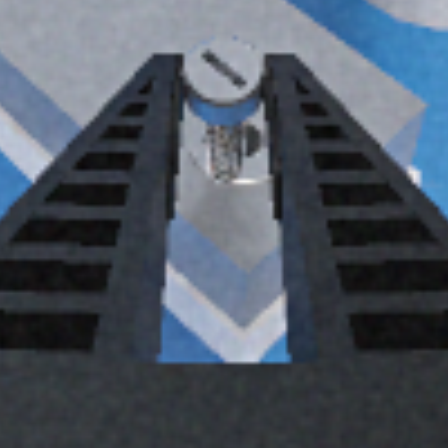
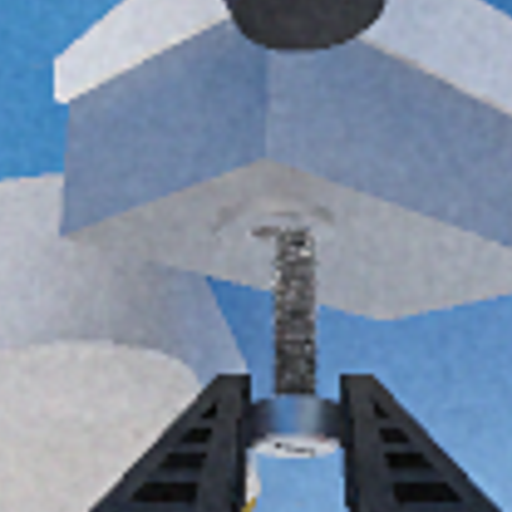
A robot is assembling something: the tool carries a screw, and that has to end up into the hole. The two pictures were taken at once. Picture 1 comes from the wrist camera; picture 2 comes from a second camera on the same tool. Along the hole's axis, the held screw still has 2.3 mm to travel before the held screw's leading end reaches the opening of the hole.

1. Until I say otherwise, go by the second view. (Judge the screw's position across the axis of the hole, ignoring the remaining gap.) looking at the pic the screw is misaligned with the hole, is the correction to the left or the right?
to the left

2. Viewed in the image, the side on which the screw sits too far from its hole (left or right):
Right

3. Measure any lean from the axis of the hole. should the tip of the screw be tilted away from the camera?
no

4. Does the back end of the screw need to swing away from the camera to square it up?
Yes

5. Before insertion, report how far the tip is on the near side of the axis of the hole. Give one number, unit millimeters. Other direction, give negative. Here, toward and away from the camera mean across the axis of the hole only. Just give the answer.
7.2
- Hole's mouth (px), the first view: (241,137)
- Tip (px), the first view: (223,167)
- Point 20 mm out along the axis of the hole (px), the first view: (244,64)
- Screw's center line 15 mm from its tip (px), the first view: (223,120)
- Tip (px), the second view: (295,235)
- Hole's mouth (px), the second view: (274,235)
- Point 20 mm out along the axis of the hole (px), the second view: (273,375)
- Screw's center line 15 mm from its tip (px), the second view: (295,342)
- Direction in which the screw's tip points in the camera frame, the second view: [0.00, -0.96, 0.28]
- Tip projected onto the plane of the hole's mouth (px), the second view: (295,219)
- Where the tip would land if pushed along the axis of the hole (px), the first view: (223,174)
